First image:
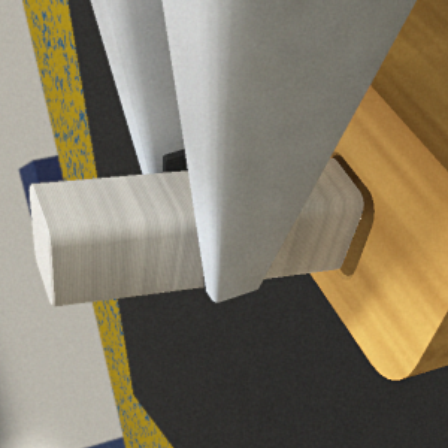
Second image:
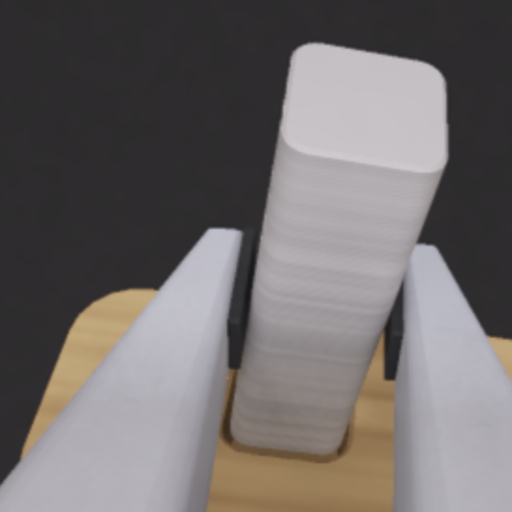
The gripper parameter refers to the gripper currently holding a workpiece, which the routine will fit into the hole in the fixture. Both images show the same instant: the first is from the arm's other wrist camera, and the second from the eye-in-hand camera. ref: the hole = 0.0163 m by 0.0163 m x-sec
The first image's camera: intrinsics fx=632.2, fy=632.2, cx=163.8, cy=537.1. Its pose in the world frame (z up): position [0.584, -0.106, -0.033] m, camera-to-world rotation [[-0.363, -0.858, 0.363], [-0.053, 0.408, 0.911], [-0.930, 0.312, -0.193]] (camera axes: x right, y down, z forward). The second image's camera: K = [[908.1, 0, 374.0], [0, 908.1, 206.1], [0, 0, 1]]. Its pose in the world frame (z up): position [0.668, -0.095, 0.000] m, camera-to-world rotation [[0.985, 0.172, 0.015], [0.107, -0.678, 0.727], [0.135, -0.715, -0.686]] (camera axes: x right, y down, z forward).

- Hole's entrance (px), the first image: (339, 218)
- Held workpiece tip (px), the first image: (336, 215)
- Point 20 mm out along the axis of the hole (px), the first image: (239, 242)
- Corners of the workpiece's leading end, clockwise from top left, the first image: (332, 152), (368, 200), (339, 275), (308, 227)
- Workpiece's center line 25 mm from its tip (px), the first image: (206, 229)
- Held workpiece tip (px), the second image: (289, 400)
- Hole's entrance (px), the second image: (290, 399)
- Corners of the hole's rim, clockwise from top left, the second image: (239, 342), (356, 358), (346, 462), (217, 445)
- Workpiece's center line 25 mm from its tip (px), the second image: (318, 289)
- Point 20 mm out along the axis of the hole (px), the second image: (302, 302)
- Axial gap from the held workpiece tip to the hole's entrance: 1.1 mm
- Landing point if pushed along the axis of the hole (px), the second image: (289, 405)
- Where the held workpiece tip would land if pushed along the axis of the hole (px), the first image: (341, 214)
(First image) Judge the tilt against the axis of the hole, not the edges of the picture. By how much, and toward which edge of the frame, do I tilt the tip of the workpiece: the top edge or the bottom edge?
6° toward the top edge
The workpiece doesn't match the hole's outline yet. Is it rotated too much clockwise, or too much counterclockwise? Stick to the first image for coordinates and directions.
It's rotated too much counterclockwise.
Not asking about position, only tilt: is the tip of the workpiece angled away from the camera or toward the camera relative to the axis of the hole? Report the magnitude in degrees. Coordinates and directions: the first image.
0 degrees
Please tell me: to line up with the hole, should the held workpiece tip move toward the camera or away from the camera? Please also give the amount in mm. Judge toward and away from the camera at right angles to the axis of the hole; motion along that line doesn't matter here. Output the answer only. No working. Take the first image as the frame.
0.7 mm away
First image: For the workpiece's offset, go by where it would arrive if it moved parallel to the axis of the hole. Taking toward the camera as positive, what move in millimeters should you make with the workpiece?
-0.7 mm
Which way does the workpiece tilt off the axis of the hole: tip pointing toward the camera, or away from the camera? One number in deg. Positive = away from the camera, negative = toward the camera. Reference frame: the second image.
5
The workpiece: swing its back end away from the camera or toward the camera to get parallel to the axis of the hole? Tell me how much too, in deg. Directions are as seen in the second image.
5 degrees away
